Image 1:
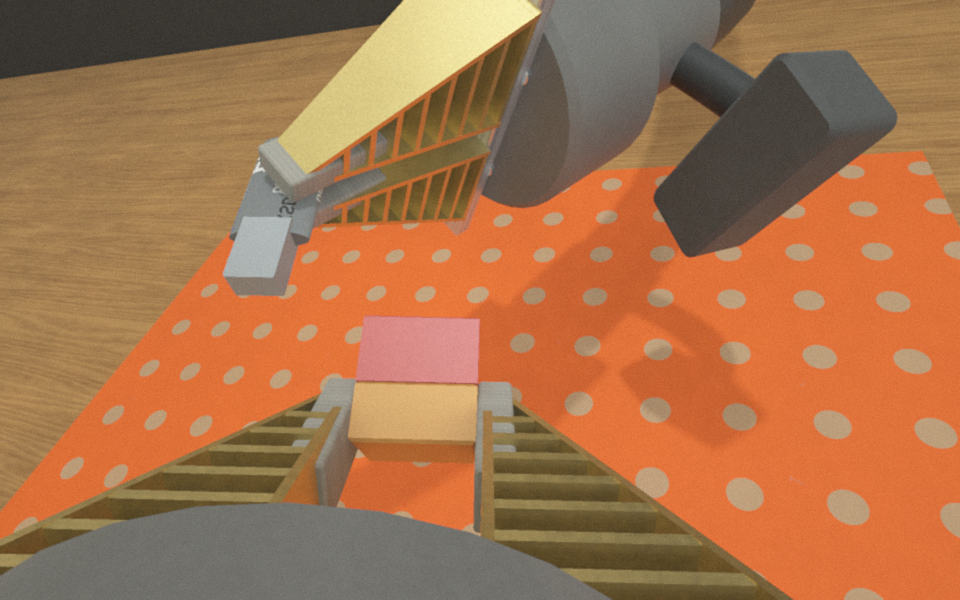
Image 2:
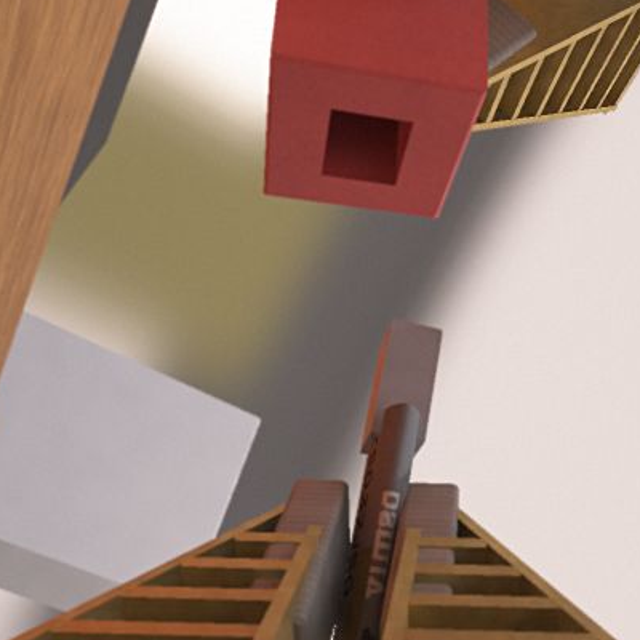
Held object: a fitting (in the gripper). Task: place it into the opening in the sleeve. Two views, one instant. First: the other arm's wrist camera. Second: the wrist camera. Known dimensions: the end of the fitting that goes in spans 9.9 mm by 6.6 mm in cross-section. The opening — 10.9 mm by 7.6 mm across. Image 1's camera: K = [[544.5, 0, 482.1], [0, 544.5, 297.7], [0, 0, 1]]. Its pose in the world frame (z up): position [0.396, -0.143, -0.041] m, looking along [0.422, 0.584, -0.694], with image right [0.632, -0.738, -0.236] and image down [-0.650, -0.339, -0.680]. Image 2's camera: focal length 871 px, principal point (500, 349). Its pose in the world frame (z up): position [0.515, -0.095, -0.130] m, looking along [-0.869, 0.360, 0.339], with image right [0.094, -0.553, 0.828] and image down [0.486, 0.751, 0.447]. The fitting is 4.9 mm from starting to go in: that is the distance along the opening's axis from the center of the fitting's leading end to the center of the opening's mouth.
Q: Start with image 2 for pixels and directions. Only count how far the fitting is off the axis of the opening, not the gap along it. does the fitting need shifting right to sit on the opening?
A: no

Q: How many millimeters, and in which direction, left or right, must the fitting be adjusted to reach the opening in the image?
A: 6.0 mm, left

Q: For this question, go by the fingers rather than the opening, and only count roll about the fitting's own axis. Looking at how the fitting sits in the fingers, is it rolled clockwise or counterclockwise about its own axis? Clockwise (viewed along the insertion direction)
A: Clockwise

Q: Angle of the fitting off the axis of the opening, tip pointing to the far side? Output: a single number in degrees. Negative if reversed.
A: 1

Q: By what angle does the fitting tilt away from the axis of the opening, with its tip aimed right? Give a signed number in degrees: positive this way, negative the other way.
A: 7

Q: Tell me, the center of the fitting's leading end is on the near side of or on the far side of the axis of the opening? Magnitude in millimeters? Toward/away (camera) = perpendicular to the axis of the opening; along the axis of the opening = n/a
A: Far side, 33.9 mm

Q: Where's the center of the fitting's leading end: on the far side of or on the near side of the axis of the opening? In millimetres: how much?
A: Far side, 33.9 mm
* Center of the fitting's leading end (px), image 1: (253, 286)
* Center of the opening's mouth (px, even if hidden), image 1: (426, 335)
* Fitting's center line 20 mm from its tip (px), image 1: (278, 210)
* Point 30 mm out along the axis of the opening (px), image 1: (435, 215)
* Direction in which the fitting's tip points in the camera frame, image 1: [-0.02, 0.83, -0.56]
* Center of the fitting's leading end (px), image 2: (410, 338)
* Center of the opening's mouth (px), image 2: (365, 149)
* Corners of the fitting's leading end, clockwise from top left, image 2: (393, 318), (441, 329), (426, 356), (381, 346)
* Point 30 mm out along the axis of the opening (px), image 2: (346, 449)
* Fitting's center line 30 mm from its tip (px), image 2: (370, 568)
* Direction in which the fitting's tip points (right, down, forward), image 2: [0.12, -0.90, 0.42]
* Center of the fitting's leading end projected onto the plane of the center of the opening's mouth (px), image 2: (412, 304)
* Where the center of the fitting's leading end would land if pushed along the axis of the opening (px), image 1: (248, 309)
